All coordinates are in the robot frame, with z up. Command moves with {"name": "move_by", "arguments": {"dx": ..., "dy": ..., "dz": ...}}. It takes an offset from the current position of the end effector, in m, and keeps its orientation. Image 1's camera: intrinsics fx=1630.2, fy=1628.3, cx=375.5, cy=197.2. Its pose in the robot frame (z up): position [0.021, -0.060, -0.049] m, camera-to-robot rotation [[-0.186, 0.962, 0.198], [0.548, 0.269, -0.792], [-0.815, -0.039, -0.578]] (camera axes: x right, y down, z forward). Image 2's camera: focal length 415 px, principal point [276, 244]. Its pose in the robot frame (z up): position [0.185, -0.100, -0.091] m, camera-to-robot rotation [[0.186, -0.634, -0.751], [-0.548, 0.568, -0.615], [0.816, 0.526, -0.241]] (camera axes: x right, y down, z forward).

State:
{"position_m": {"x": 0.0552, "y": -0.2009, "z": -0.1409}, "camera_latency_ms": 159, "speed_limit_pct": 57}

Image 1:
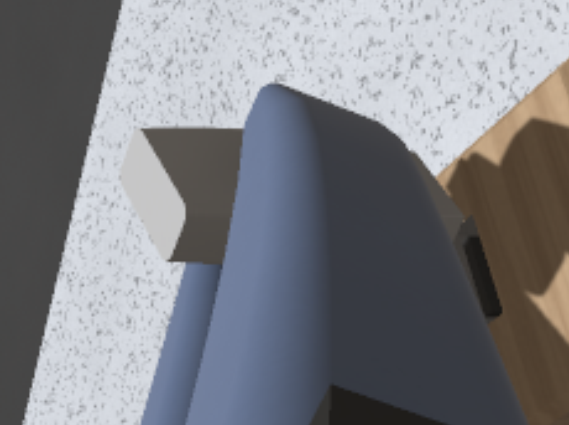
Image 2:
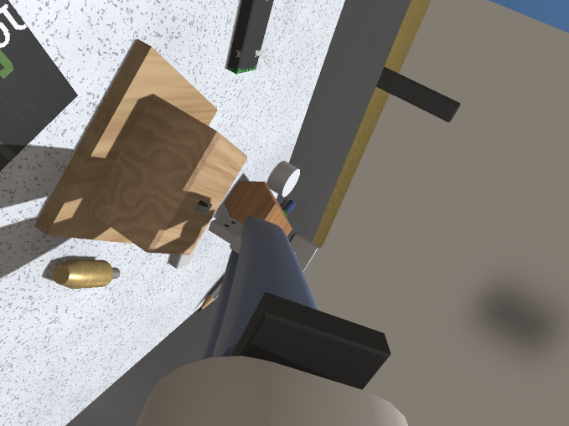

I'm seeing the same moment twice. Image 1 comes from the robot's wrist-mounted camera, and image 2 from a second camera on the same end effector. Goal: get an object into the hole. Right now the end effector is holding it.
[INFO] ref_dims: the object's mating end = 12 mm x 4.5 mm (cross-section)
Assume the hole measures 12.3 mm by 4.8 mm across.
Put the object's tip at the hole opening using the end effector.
{"name": "move_by", "arguments": {"dx": 0.0074, "dy": 0.0033, "dz": -0.0053}}
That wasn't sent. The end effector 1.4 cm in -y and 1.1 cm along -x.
{"name": "move_by", "arguments": {"dx": -0.0110, "dy": -0.0140, "dz": 0.0000}}
